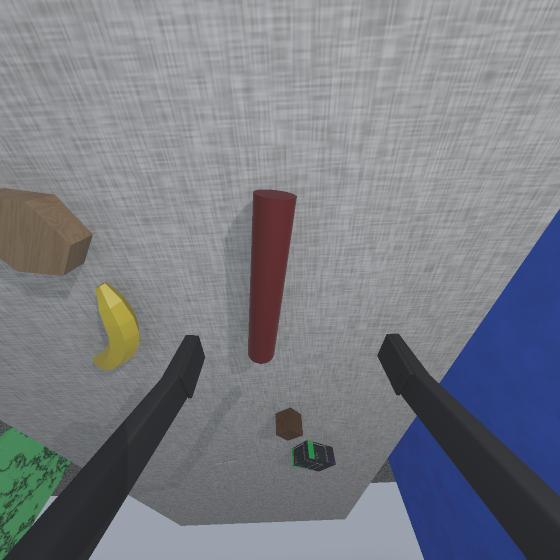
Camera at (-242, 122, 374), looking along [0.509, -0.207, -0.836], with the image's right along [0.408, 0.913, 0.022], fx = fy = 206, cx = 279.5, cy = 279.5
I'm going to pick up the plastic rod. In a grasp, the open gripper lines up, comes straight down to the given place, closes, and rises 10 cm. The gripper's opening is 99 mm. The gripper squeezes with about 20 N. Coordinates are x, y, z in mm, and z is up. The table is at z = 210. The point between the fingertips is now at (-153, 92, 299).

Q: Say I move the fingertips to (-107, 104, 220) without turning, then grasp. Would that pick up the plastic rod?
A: No

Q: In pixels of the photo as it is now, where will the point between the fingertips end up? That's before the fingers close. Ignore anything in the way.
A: (316, 304)

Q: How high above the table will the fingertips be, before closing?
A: 10 mm

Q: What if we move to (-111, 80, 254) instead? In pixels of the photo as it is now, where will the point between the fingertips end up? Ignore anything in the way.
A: (295, 335)

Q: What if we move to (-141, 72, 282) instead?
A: (270, 344)

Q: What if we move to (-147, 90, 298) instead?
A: (293, 350)
